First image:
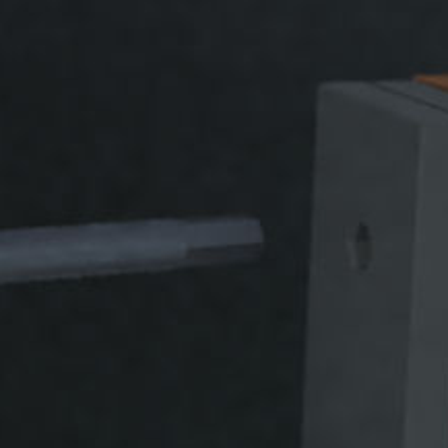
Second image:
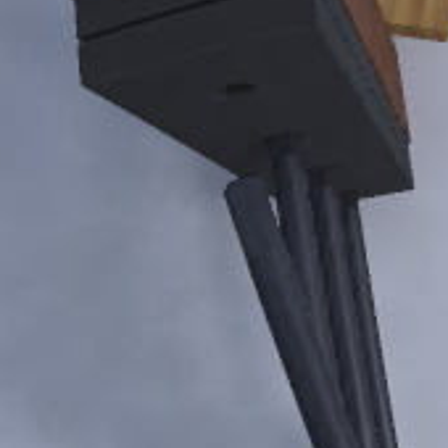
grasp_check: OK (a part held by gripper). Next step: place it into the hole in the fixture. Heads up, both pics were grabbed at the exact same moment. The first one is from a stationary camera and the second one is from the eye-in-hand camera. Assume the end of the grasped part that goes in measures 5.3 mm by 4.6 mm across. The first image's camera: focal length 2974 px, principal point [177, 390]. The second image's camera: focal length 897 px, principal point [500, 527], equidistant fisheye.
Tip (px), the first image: [253, 237]
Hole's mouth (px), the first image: [359, 246]
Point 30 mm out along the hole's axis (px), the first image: [100, 257]
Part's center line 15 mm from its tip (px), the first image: [133, 246]
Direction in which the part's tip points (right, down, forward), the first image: [0.86, -0.09, 0.51]
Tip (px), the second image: [241, 182]
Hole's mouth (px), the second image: [232, 91]
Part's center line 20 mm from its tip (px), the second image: [292, 329]
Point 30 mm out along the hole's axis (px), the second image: [265, 317]
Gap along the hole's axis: 12.6 mm
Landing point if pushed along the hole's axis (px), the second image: [229, 88]
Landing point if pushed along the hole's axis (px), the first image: [359, 233]

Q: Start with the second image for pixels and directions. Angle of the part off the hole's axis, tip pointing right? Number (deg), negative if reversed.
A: -10

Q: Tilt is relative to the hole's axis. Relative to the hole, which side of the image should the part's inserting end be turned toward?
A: Right

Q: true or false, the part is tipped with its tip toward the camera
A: false

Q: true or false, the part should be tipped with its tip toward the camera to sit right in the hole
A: true

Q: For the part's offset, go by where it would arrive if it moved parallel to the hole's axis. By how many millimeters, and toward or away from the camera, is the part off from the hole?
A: 1.5 mm toward the camera.

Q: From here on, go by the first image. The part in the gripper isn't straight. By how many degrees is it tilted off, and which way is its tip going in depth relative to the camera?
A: 10°, tip away from the camera
